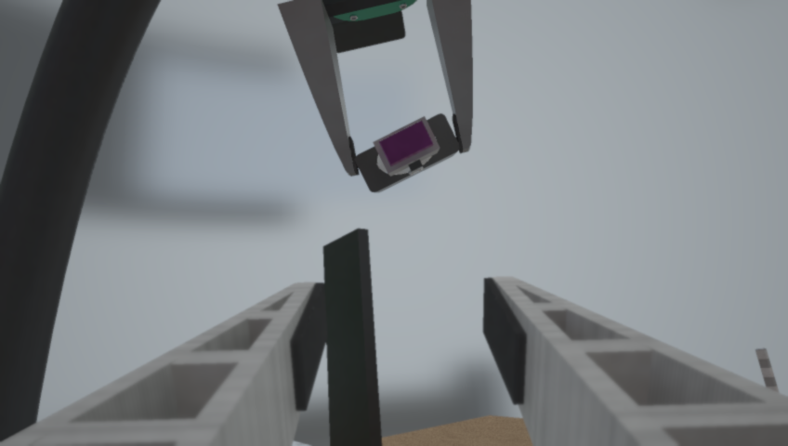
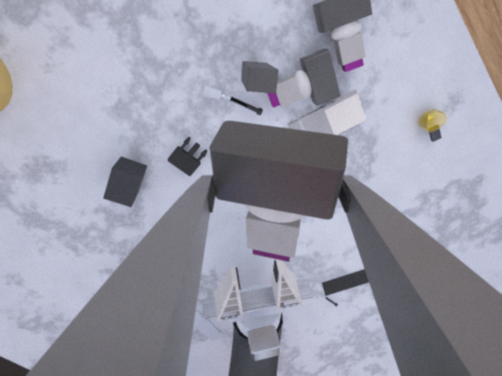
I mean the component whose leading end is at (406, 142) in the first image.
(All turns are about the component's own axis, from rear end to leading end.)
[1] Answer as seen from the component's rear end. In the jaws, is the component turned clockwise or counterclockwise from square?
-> clockwise
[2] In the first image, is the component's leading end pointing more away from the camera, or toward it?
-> toward
